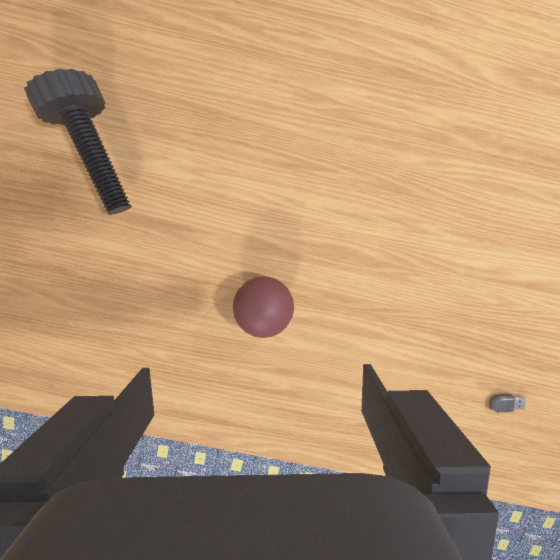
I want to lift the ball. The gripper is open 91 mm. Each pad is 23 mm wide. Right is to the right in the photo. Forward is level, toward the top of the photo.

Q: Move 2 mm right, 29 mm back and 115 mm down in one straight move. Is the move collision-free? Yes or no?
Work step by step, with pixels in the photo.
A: Path of the gripper's tip: [257, 389] to [269, 343]
Height above the table: 163 mm to 47 mm
Nothing is in the way.
Answer: Yes

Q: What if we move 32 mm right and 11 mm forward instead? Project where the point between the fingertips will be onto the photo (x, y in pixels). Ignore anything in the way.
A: [330, 367]

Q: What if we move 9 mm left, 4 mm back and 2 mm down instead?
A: [237, 395]

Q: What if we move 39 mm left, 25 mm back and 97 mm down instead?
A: [214, 349]

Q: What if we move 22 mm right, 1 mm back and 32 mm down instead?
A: [302, 358]

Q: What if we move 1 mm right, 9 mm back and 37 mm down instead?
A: [263, 368]

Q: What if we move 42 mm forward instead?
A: [255, 295]

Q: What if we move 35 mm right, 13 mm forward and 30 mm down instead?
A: [327, 334]

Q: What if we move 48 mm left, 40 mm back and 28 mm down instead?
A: [173, 427]
